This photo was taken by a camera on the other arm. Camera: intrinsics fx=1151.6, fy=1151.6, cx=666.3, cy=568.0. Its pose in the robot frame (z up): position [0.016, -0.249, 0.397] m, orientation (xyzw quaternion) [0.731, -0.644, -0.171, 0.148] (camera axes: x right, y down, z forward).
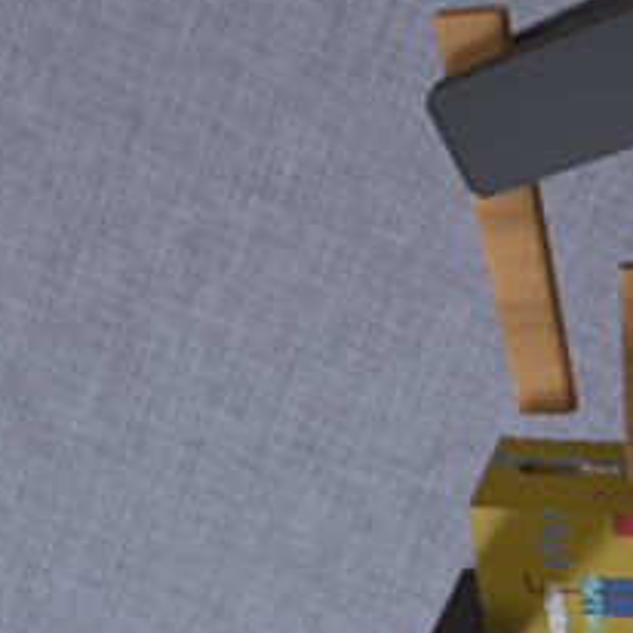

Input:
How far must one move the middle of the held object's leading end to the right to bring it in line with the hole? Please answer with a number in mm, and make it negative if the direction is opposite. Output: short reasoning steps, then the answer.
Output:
Tip at (548, 408), hole at (552, 467)
Gap along the axis ≈ 7.9 mm
Pushed straight in, it lands at (552, 456)
Its miss has a component of 0.9 px to the right
Scale that way ≈ 6.95 px/mm
Offset = 0.9 / 6.95 = 0.1 mm
=> -0.1
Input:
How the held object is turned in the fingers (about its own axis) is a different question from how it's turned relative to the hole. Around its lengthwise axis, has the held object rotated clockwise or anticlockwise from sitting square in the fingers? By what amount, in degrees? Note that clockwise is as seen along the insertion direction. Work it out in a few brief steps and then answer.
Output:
Across its tip, its midline runs from (519, 408) to (578, 407)
Square in the fingers, that would run from (519, 408) to (578, 407)
So it's rolled about 0°
=> 0°
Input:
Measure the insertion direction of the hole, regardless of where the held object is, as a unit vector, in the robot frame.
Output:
[-0.98, -0.11, -0.16]
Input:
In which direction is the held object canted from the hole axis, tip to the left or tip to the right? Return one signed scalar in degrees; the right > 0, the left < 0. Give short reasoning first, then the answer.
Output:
Tip at (548, 408)
50 mm back along its center line: (474, 36)
If it were straight, that would be at (517, 23)
The difference has a component of 43.3 px to the left
At about 8.77 px/mm, that's 43.3 / 8.77 = 4.9 mm
Its tail end leans asin(4.9 / 50) = 6° that way, so its tip points to the right
=> +6
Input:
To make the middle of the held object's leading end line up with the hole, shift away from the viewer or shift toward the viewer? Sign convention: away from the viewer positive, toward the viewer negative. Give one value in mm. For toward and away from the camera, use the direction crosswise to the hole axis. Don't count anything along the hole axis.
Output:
-3.1
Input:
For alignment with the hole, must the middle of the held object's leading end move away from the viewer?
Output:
no
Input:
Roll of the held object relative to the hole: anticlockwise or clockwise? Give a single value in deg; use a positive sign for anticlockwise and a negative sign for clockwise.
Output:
0
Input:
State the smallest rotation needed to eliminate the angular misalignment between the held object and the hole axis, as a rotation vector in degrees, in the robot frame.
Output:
[0, 6, -5]
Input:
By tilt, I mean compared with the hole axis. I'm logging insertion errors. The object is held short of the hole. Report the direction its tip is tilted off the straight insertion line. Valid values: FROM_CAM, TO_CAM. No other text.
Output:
FROM_CAM
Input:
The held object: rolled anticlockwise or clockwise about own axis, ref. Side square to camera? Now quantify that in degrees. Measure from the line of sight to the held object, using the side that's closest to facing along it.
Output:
17° clockwise
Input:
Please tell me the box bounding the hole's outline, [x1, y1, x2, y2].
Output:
[520, 459, 584, 475]
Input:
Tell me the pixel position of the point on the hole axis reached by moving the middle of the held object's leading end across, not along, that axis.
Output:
(548, 418)
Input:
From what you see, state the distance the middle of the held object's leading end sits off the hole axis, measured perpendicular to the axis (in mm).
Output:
3.1
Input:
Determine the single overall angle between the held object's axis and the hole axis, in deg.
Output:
8
